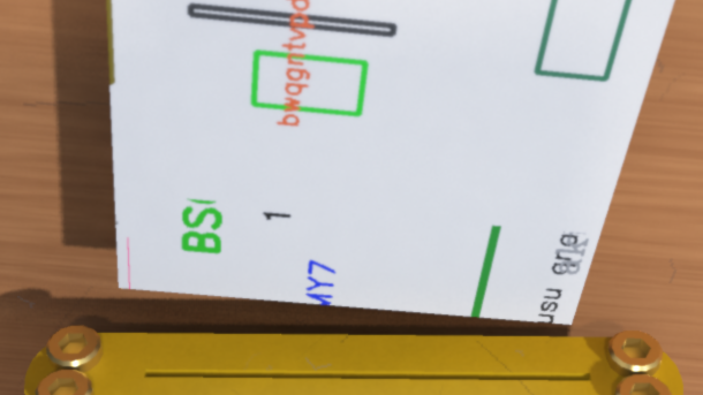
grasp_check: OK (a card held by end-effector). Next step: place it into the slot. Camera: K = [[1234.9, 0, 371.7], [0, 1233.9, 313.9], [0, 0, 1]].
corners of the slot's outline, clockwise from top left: (154, 369), (580, 372), (582, 380), (153, 377)
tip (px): (348, 305)

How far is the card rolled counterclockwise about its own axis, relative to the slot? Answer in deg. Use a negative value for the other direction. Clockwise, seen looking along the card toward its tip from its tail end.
0

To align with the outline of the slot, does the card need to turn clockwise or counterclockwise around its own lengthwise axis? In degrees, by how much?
0°
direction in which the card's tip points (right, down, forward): [-0.11, 0.71, 0.70]
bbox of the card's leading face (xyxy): [130, 284, 559, 324]

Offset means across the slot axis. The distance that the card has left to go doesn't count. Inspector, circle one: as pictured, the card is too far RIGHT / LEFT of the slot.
Left

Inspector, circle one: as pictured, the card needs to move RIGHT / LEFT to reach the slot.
Right
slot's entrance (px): (368, 375)
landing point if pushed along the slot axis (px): (348, 349)
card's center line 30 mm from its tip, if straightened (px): (347, 103)
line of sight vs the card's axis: 46°

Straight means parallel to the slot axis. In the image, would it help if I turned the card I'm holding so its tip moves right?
Yes
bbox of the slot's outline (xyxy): [153, 369, 582, 380]

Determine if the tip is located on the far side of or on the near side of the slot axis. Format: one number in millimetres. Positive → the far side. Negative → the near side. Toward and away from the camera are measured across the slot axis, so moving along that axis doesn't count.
4.0

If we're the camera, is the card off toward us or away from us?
away from us
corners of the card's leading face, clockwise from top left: (131, 284), (558, 319), (559, 324), (130, 290)

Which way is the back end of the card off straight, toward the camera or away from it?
Away from the camera, by 3°.

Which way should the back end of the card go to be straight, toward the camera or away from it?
Toward the camera, by 3°.
